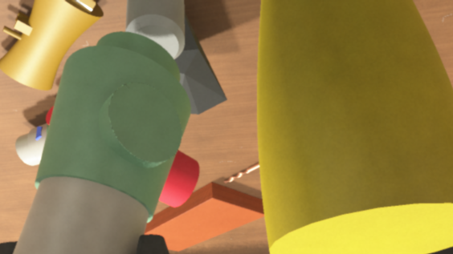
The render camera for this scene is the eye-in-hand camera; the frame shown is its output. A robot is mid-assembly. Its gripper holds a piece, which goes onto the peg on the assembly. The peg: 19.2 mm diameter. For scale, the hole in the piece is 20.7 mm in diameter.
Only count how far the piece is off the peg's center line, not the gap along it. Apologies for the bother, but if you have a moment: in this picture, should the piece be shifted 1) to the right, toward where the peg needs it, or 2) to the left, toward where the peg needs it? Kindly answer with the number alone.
1
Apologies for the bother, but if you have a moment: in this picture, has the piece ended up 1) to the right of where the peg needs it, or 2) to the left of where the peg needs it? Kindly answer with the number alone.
2
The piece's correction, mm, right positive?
5.0 mm
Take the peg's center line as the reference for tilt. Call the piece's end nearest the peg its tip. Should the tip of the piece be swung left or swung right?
It should be swung left.
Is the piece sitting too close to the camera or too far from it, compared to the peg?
Too close
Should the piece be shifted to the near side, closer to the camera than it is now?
No
